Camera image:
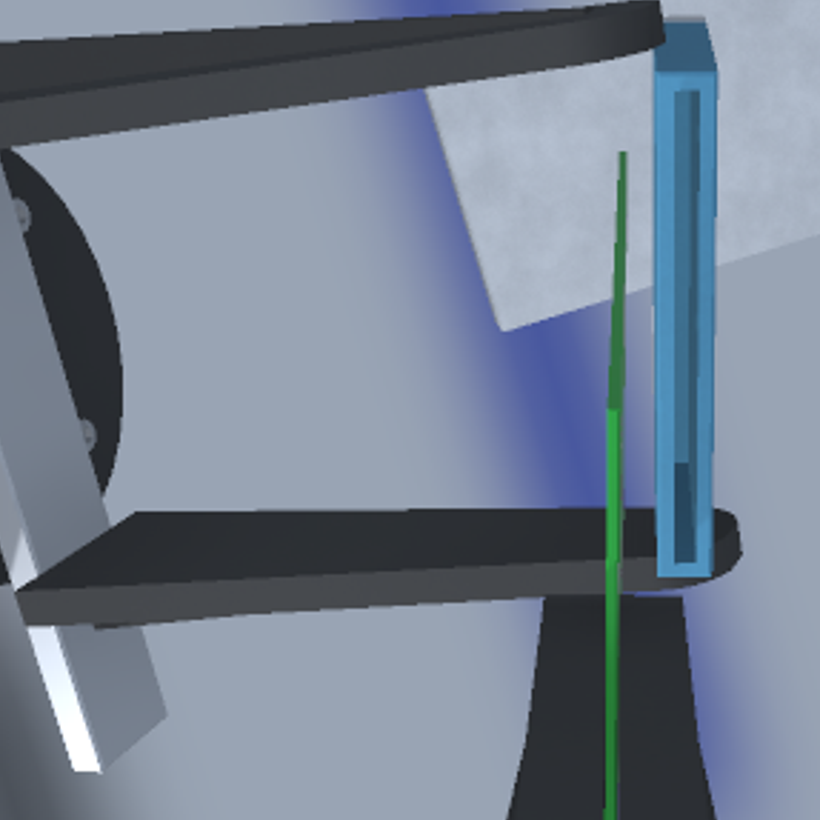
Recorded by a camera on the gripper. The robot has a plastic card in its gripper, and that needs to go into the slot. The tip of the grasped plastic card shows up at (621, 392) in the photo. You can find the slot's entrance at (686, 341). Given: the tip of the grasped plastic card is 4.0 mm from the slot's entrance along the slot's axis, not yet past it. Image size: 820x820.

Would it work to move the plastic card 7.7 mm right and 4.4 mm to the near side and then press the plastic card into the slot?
Yes. It's already straight, so go ahead.
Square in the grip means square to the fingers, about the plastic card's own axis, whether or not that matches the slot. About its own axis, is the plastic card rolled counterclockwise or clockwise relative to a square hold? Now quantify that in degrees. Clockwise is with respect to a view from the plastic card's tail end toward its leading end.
0°
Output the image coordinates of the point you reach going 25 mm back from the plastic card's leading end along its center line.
(618, 469)
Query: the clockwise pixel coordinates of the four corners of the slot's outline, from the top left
(674, 90), (700, 90), (696, 563), (673, 563)
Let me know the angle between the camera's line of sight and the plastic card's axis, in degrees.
18°
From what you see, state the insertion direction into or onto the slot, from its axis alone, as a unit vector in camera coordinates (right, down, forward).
[0.00, -0.48, 0.88]
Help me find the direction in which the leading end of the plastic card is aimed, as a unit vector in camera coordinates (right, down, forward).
[0.01, -0.47, 0.88]
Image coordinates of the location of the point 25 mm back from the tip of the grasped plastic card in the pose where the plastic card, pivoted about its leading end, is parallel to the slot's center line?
(620, 472)
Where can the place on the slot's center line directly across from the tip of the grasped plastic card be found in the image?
(687, 352)
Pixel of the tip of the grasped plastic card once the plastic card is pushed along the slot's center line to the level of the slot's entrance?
(621, 381)
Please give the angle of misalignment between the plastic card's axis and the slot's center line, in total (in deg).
1°
